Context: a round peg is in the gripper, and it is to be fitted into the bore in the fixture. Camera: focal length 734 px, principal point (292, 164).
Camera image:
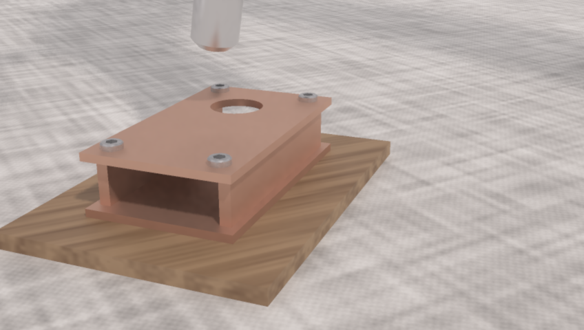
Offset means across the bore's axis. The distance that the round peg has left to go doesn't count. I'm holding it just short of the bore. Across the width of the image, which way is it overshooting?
To the left.

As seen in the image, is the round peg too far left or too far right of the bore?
Too far left

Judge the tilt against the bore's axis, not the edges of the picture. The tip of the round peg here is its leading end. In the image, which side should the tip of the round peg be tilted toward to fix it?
Right

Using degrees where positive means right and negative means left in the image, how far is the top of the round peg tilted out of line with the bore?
8°

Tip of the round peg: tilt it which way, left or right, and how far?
8° to the right

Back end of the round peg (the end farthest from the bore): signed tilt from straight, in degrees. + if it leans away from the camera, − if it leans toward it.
-9°

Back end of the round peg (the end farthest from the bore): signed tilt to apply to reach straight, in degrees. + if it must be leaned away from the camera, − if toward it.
9°

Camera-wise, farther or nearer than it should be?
Nearer

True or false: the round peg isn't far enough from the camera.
True

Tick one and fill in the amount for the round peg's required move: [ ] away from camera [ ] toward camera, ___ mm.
Away from camera, 2 mm
